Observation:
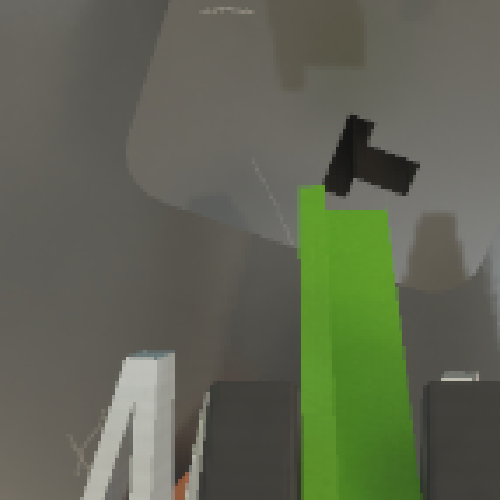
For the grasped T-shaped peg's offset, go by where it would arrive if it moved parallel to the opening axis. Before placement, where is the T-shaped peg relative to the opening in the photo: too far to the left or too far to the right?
It's too far to the left.

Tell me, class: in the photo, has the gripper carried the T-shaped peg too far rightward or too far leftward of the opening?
It has carried it too far leftward.

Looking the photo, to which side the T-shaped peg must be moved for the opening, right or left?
Right

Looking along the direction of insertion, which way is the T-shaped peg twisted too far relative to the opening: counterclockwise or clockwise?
counterclockwise

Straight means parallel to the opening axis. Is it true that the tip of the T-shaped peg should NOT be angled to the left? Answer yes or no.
yes

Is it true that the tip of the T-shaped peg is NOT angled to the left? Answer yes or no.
no

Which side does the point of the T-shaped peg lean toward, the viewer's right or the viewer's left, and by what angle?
The viewer's left, 2°
